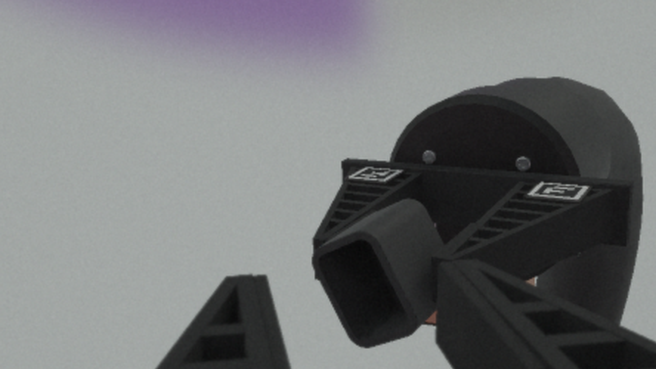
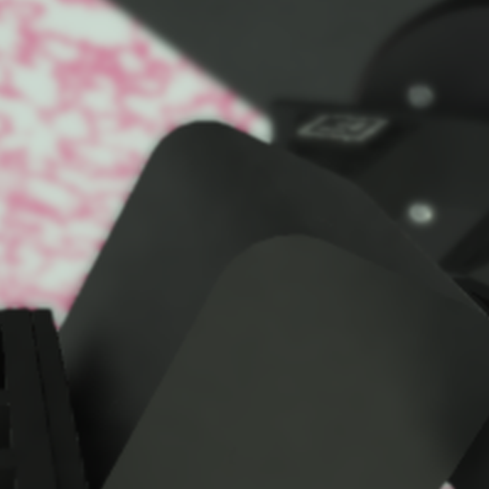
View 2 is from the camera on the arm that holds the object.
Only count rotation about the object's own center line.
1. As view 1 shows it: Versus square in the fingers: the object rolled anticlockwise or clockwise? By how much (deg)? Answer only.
anticlockwise, 28 degrees
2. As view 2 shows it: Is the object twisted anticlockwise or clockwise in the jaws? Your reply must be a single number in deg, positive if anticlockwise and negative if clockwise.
-28
